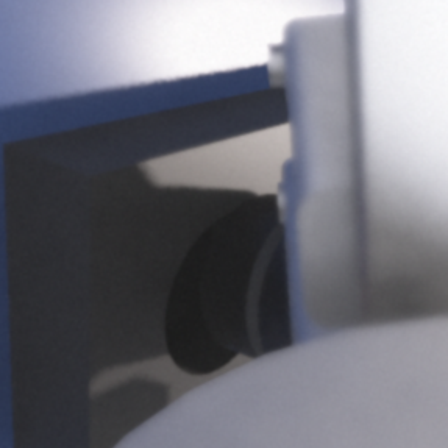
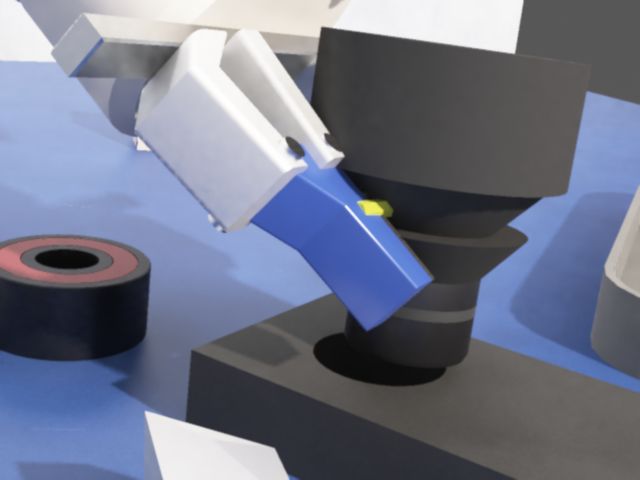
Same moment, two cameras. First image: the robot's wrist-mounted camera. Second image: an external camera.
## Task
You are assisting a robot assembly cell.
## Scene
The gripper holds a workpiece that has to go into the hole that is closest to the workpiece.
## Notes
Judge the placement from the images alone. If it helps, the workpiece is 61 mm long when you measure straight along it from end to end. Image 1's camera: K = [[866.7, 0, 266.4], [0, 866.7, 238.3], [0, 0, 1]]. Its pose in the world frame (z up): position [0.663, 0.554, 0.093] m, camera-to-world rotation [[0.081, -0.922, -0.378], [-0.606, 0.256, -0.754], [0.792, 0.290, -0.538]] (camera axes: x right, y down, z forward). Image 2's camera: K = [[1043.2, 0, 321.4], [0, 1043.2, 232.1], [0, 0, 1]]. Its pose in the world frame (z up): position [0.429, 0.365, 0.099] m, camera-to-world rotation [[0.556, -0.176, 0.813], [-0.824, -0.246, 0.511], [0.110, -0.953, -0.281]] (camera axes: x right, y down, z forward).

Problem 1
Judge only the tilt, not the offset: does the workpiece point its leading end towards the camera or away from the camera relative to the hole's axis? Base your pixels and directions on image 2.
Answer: towards

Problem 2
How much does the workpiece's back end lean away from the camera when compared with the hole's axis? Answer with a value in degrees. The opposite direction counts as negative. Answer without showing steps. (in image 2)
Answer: 5.0

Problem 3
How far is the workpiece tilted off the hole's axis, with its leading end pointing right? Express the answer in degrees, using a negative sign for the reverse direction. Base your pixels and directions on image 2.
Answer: -1.1

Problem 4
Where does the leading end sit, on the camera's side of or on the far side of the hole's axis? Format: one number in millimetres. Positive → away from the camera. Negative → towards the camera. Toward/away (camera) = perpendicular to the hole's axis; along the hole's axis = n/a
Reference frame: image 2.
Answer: 2

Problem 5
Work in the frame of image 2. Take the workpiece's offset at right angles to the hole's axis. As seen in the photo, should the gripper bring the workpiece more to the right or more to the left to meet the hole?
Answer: It should bring it more to the left.
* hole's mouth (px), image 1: [224, 294]
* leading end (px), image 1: [252, 271]
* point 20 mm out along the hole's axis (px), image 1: [330, 339]
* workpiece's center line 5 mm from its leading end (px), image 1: [277, 278]
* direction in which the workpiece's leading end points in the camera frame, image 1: [-0.78, -0.21, 0.59]
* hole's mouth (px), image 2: [379, 357]
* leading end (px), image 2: [405, 346]
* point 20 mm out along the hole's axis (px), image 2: [392, 263]
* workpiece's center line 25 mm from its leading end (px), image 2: [424, 227]
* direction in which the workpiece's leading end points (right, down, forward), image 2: [-0.14, 0.97, 0.20]
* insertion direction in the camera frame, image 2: [-0.11, 0.95, 0.28]
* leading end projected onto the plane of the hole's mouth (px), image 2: [403, 357]
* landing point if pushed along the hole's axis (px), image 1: [240, 266]

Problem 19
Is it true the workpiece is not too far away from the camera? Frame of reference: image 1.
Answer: No
